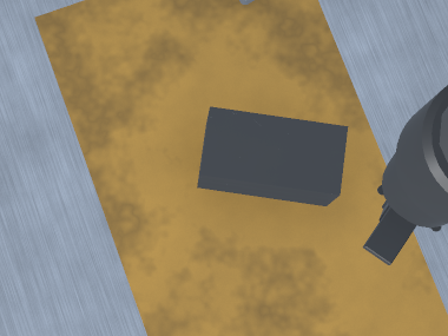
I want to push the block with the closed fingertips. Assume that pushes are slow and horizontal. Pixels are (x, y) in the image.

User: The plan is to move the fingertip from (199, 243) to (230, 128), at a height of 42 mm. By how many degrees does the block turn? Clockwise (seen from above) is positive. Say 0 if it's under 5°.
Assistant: 43
